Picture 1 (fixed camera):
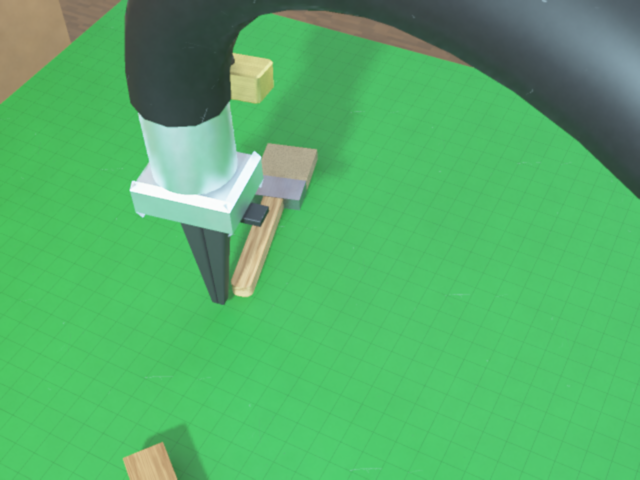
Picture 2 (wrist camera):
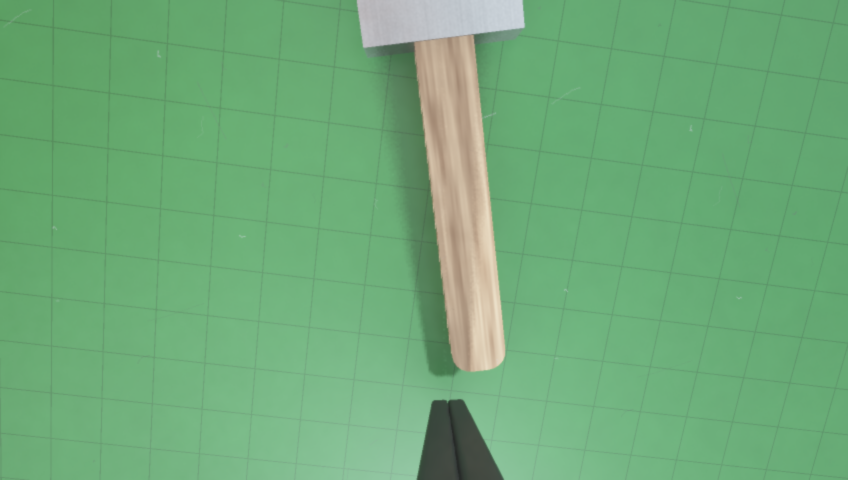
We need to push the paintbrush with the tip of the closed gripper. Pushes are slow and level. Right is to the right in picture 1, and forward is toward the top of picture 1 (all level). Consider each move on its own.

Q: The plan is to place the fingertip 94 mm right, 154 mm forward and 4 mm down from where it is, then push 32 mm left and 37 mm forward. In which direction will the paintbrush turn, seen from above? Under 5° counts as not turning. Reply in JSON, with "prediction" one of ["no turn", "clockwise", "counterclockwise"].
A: {"prediction": "counterclockwise"}

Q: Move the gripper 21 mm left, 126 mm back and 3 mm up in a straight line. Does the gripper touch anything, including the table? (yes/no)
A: no

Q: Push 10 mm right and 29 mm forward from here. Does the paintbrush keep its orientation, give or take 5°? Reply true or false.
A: true
